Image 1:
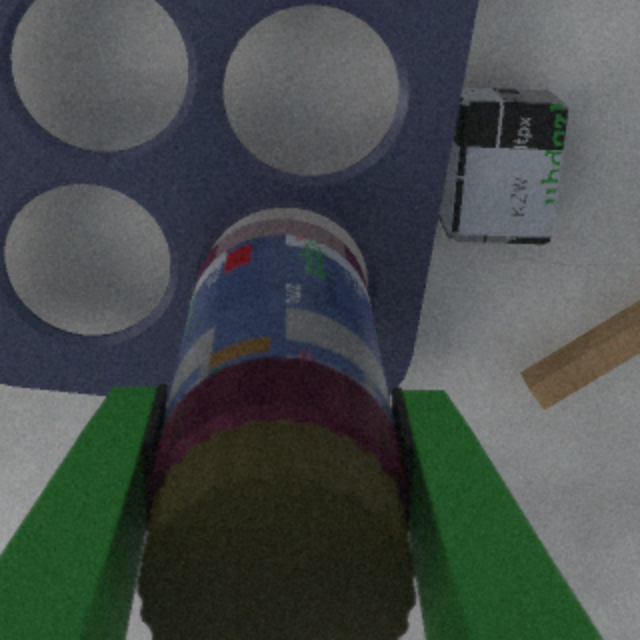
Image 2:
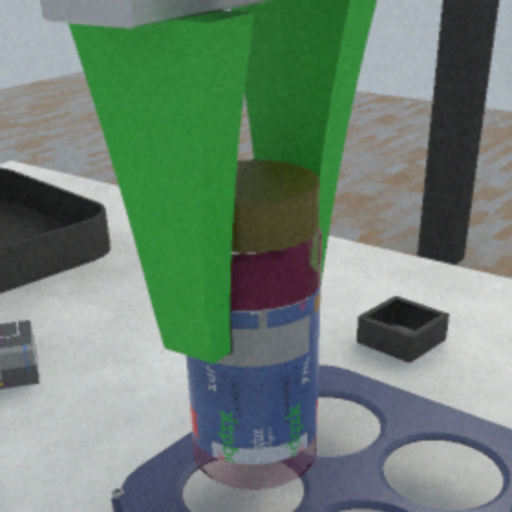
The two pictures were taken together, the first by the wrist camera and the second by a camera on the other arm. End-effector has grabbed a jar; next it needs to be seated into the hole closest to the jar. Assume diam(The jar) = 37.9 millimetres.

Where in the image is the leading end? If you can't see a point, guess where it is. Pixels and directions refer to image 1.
(280,295)
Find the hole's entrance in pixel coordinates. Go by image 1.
(285,286)
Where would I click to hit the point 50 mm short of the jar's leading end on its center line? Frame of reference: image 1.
(279,430)
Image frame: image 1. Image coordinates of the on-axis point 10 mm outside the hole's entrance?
(285,306)
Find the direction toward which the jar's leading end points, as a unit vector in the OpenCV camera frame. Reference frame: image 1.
[-0.01, -0.29, 0.96]
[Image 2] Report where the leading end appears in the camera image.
(255,455)
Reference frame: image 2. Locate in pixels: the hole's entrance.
(243,486)
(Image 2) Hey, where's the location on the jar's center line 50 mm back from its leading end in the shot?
(251,309)
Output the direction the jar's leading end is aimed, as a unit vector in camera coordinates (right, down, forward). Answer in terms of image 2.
[0.01, 0.82, 0.58]
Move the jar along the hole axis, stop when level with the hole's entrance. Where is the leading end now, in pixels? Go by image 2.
(256,489)
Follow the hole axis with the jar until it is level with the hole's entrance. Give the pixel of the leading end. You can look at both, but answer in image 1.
(281,269)
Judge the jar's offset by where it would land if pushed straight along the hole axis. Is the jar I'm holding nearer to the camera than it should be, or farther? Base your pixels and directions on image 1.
It's nearer than it should be.
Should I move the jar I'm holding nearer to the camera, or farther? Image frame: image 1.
I should move it farther.
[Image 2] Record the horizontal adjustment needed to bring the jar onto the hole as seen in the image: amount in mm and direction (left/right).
4.2 mm left
